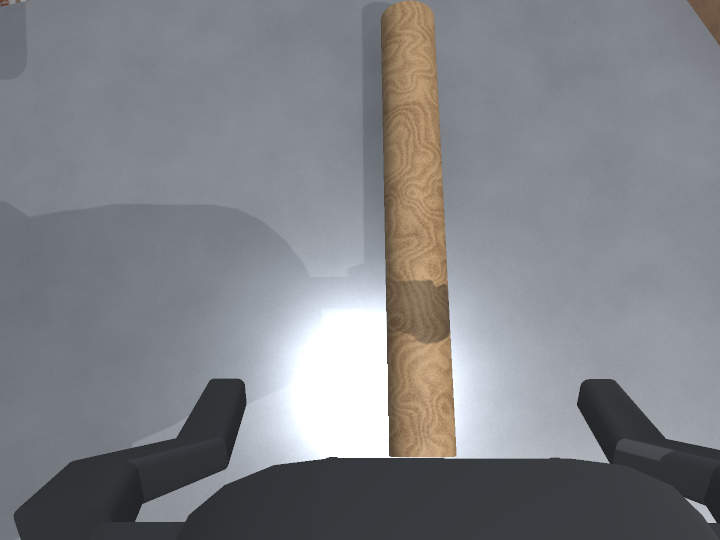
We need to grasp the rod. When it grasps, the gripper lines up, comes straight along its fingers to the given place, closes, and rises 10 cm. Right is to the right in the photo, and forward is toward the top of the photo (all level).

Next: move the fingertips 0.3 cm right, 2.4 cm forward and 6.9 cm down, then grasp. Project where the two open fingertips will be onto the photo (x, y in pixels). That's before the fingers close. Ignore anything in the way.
(293, 342) and (510, 342)

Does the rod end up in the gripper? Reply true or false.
true
